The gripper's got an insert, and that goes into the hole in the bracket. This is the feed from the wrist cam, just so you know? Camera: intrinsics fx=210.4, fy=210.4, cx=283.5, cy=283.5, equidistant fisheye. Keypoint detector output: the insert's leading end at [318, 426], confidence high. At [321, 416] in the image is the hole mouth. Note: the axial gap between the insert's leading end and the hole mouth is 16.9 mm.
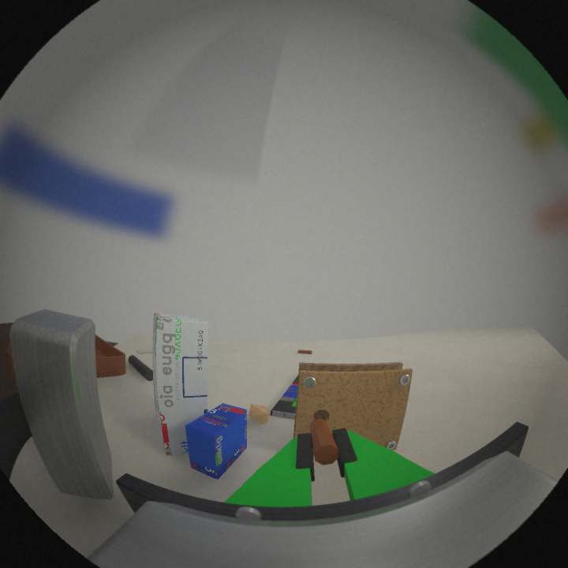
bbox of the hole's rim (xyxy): [313, 409, 329, 423]
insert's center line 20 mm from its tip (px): [323, 443]
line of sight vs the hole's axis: 28 degrees
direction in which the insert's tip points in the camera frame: [0.06, 0.32, 0.95]
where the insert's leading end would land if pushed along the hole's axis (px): [316, 411]
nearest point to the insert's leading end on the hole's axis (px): [324, 431]
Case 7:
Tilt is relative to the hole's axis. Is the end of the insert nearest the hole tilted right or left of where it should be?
left
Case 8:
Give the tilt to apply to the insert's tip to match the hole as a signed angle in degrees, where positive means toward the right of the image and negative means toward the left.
+3°
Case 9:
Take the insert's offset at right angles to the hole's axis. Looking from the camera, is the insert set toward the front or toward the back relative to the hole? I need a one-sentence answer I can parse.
It is set toward the front.
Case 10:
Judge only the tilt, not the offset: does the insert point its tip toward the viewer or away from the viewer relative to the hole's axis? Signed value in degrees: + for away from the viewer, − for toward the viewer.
10
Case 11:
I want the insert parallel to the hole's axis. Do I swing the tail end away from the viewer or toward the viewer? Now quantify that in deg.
10 degrees away
